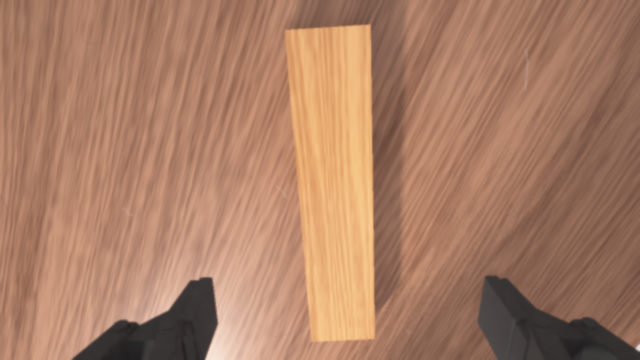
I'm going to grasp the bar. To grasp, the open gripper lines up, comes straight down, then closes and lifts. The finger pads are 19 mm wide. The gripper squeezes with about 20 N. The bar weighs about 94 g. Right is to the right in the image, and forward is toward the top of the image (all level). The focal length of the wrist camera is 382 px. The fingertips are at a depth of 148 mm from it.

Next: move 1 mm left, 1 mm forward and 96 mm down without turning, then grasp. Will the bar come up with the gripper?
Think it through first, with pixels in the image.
Open fingertips: (253, 200) and (417, 199)
Their height above the table: 6 mm
Way in: clear.
The fingers overlap it by 12 mm from their tips.
Width at the pads: 43 mm
Once gripped, the pads press on it head-on.
Weight: about 94 g
Center of mass: (335, 201), 1 mm horizontally from the middle of where it's gripped
The pads can hold that.
Answer: Yes

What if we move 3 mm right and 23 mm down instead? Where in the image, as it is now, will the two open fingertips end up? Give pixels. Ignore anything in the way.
(236, 267) and (466, 265)

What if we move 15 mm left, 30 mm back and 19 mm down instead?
(201, 328) and (422, 327)

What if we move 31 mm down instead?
(233, 257) and (453, 256)

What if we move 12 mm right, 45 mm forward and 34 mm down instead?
(253, 164) and (492, 162)

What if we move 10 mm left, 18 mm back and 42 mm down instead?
(221, 276) and (423, 275)

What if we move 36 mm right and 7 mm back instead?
(308, 316) and (569, 314)

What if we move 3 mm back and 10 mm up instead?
(209, 325) and (490, 323)
